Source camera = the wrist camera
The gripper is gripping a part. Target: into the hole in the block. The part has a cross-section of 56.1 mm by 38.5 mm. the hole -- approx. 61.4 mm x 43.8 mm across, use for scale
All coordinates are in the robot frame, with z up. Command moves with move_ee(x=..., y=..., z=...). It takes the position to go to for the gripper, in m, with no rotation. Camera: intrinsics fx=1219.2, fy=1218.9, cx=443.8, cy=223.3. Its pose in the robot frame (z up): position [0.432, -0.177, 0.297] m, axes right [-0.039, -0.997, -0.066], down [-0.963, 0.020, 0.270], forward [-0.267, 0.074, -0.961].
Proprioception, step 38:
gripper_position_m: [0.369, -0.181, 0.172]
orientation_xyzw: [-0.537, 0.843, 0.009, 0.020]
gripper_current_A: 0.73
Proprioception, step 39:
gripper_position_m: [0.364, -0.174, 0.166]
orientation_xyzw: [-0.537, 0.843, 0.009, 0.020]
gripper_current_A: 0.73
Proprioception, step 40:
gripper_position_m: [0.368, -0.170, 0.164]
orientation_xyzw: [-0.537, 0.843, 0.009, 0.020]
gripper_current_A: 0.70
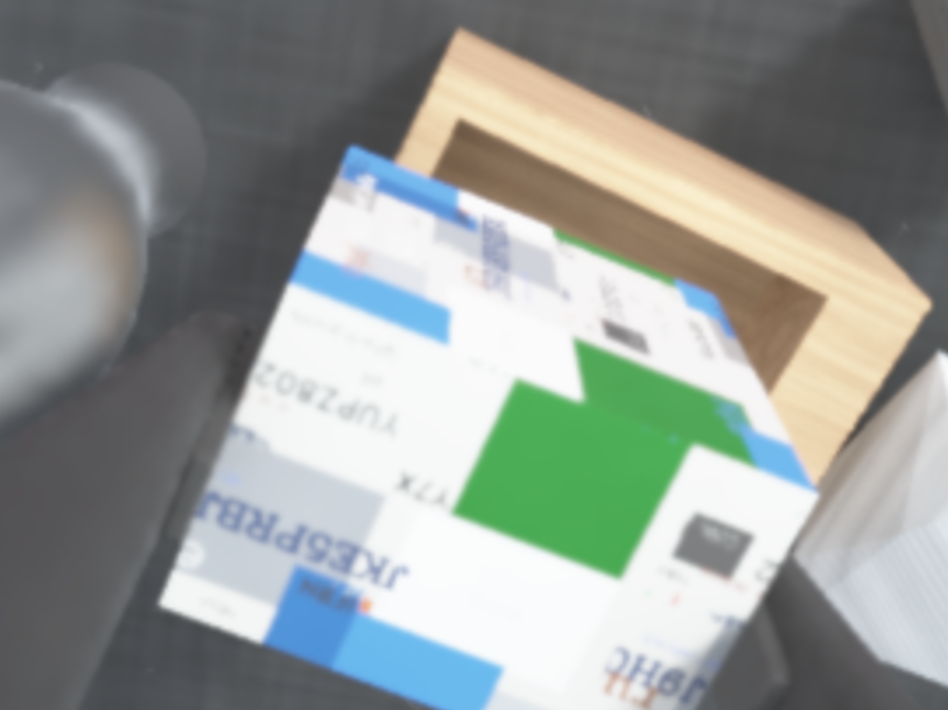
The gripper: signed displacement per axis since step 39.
[0.004, 0.004, -0.002]
